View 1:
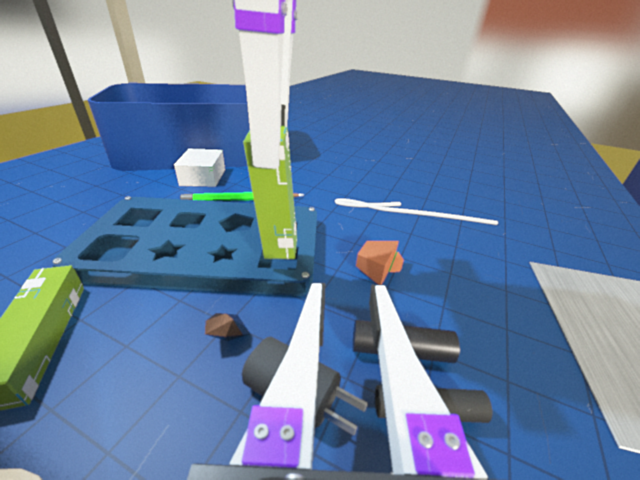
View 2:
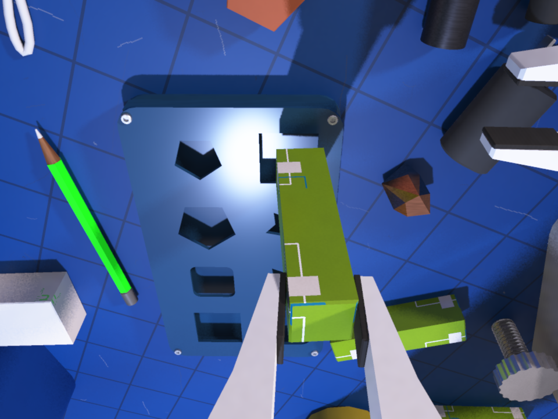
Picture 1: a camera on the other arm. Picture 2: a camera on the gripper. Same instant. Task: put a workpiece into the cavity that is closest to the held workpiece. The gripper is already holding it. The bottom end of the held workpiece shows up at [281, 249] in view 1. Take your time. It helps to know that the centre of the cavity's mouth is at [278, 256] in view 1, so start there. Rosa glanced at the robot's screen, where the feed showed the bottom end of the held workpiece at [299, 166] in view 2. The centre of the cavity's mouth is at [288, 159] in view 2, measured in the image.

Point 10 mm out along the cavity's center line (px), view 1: [278, 246]
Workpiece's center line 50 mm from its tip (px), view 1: [273, 190]
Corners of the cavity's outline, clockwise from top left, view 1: [263, 244], [298, 246], [295, 269], [256, 267]
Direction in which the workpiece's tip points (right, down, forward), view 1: [0.02, 0.78, 0.63]
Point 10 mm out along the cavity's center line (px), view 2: [288, 170]
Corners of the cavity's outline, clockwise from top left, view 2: [258, 133], [318, 133], [315, 183], [260, 183]
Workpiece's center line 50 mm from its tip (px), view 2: [310, 241]
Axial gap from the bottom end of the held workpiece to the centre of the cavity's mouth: 11.2 mm
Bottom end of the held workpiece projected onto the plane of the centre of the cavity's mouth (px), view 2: [298, 154]
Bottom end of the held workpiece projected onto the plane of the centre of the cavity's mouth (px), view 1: [281, 260]
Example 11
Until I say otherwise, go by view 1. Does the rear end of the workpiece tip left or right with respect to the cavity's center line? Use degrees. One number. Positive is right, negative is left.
-4.5
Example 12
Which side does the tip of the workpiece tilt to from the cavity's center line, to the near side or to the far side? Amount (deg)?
Far side, 3.2°
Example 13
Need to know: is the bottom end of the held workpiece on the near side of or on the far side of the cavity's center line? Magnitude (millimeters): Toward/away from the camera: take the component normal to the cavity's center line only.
Near side, 5.4 mm
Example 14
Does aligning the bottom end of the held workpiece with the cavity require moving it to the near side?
No
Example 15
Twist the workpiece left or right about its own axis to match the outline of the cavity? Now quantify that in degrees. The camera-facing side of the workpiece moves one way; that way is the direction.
0.0°
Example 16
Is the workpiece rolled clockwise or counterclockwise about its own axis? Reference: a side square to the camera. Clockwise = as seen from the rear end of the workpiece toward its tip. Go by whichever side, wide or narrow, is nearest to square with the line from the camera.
Clockwise
